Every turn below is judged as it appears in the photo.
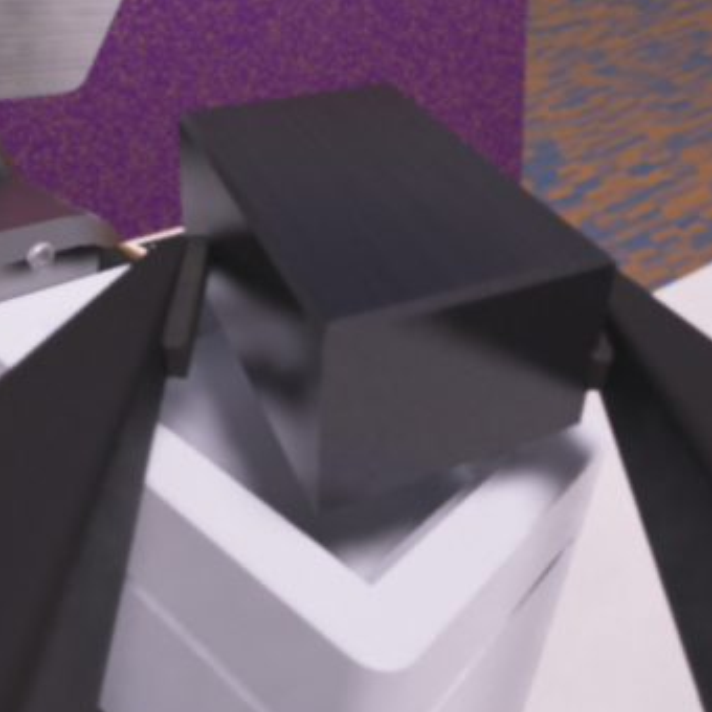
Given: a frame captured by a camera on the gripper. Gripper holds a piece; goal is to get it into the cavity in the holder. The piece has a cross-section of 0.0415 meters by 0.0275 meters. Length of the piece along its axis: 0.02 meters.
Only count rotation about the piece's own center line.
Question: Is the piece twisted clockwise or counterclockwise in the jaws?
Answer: Counterclockwise
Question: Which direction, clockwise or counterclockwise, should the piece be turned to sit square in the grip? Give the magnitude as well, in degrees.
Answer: Clockwise, 24 degrees
